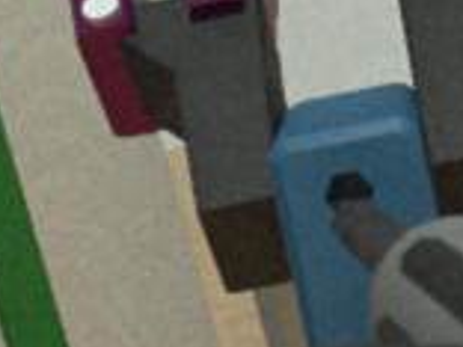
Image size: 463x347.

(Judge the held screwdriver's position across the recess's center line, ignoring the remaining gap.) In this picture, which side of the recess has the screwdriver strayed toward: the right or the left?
It has strayed toward the right.
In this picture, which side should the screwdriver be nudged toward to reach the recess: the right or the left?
It should be nudged toward the left.
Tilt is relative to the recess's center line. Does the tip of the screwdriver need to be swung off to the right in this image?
Yes.
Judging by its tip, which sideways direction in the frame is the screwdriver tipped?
Left
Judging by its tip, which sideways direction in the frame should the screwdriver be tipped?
Right
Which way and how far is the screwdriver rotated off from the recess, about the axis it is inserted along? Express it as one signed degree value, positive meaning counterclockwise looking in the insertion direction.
-9.1°
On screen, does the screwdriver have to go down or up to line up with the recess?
Up
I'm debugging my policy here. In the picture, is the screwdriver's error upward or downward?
Downward
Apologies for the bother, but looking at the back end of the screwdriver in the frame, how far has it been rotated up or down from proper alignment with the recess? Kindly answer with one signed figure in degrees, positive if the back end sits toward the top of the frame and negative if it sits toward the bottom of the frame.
+3.4°
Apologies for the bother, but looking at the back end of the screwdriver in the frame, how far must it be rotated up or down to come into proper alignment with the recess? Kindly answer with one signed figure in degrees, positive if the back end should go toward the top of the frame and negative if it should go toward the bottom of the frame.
-3.4°
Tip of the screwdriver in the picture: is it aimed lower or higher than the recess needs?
lower
